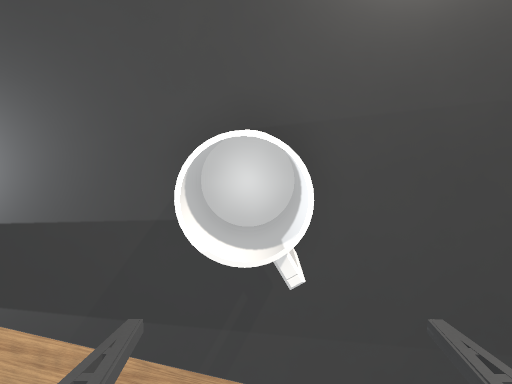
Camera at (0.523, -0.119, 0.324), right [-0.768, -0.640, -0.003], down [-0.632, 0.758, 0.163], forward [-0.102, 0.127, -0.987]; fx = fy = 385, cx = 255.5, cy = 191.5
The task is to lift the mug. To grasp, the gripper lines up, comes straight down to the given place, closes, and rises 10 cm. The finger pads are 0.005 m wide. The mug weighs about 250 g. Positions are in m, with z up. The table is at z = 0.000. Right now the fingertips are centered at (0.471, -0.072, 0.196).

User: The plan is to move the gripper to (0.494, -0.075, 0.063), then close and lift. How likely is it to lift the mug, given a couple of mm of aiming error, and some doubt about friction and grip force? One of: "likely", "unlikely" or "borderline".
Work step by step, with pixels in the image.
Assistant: Open fingertips: (175, 203) and (321, 203)
Their height above the table: 0.063 m
Way in: clear.
The fingers overlap it by 0.030 m from their tips.
Width at the pads: 0.083 m
Once gripped, the pads press on it about 10° from head-on.
Weight: about 250 g
Center of mass: (250, 194), 0.009 m horizontally from the middle of where it's gripped
The pads can hold that.
Answer: likely
